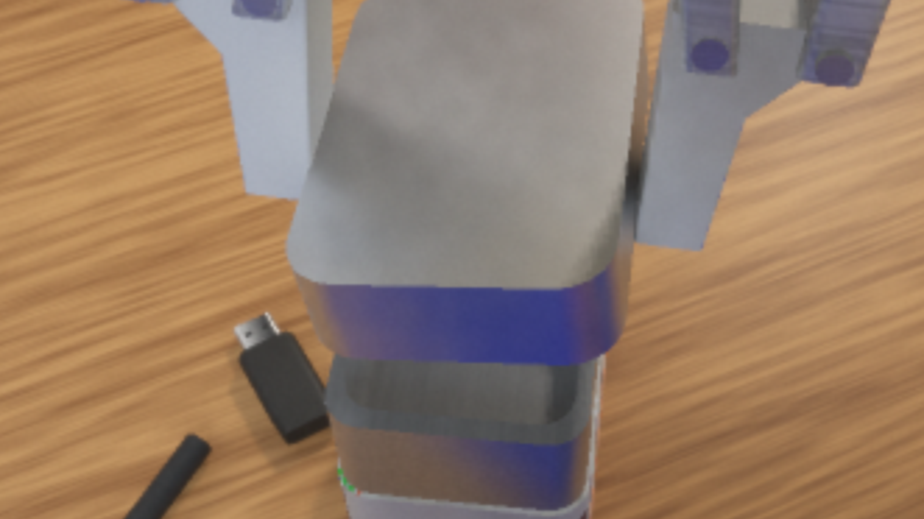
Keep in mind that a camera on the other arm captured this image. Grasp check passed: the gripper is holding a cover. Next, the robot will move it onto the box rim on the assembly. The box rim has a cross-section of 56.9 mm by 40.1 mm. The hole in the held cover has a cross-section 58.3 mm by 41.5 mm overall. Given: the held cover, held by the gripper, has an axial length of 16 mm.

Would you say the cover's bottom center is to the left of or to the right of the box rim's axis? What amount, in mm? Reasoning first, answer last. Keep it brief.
Bottom at [490, 198], box rim at [476, 282]
Gap along the axis ≈ 21.3 mm
Pushed straight on, it lands at [494, 285]
Its miss has a component of 18.0 px to the right
Scale that way ≈ 6.29 px/mm
Offset = 18.0 / 6.29 = 2.9 mm
So: Right, 2.9 mm
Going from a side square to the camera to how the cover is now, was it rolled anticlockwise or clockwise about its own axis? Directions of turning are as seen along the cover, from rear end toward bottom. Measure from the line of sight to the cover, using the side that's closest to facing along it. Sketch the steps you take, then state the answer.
Across its bottom, its midline runs from [347, 196] to [638, 199]
Square to the camera, that would run from [345, 226] to [635, 169]
So it's rolled about 16° clockwise
So: Clockwise
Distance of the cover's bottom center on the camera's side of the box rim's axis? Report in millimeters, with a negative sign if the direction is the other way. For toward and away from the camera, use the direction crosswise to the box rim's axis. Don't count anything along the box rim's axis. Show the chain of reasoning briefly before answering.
Bottom at [490, 198], box rim at [476, 282]
Gap along the axis ≈ 21.3 mm
Pushed straight on, it lands at [494, 285]
Its miss has a component of 3.4 px nearer to the camera
Scale that way ≈ 5.03 px/mm
Offset = 3.4 / 5.03 = 0.7 mm
So: +0.7
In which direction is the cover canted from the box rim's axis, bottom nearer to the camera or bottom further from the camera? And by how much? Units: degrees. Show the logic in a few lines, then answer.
If it were straight, the cover would be seen about 40° from end-on
It's seen about 44° from end-on
Its rear end leans 44 - 40 = 4° further from the camera, so its bottom points nearer to the camera
So: Nearer, 4°
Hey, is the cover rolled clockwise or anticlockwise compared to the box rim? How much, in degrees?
Clockwise, 1°
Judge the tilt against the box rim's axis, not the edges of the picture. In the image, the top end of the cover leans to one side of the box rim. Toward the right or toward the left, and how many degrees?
Toward the left, 6°
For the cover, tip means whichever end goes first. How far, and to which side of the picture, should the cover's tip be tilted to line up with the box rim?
6° to the left
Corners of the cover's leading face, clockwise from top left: [384, 61], [652, 59], [621, 368], [303, 358]
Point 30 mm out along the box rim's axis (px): [468, 156]
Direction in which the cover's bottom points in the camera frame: [0.13, 0.64, 0.76]
